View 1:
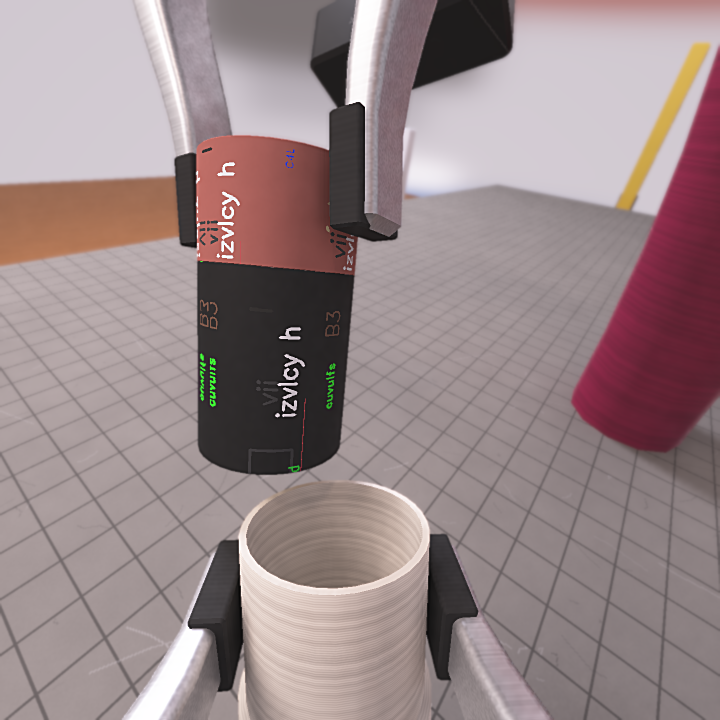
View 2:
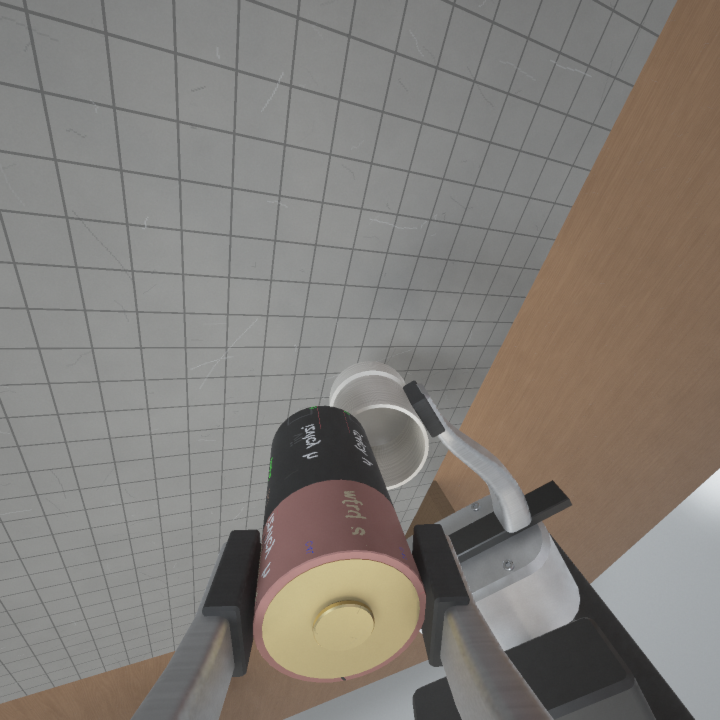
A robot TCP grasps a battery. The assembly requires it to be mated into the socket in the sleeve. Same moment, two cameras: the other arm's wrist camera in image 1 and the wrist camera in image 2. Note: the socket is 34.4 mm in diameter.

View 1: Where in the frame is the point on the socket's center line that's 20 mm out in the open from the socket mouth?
(334, 426)

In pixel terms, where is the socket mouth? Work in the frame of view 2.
(380, 449)

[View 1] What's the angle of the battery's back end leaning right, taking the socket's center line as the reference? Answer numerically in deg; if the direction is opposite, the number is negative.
+4

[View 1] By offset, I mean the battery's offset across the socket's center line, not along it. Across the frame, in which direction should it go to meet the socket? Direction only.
right

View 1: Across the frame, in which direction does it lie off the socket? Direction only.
left

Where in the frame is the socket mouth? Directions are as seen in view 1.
(335, 523)

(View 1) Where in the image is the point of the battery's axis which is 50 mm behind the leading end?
(281, 221)

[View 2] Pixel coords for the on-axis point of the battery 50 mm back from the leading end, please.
(336, 572)

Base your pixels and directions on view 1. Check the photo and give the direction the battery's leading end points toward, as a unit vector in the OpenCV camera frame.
[-0.09, 0.97, 0.21]

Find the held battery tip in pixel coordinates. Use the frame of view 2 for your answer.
(320, 449)

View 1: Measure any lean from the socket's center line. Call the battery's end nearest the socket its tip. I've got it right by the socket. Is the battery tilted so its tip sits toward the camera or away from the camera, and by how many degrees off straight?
Tip away from the camera, 5°

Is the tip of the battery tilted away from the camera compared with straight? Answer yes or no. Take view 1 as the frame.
yes

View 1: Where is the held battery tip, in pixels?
(272, 440)

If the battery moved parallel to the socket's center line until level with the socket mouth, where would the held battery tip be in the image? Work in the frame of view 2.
(321, 433)

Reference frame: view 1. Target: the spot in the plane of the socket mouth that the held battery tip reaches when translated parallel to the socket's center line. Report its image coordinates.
(273, 482)

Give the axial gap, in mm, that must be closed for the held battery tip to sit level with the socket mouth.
10.9 mm

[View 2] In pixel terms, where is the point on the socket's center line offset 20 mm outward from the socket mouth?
(387, 480)

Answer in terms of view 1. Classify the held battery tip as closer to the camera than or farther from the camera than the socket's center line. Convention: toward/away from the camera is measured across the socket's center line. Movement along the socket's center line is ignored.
farther

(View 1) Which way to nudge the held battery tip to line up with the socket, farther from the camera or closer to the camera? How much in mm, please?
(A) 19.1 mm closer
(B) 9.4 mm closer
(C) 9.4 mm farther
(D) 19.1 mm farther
A

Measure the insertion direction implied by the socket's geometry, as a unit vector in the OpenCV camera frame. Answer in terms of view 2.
[-0.05, -0.29, 0.96]

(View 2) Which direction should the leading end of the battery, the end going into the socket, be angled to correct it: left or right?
right

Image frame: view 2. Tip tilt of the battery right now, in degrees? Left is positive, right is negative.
+6°

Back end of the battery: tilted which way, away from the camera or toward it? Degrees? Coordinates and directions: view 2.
Away from the camera, 2°
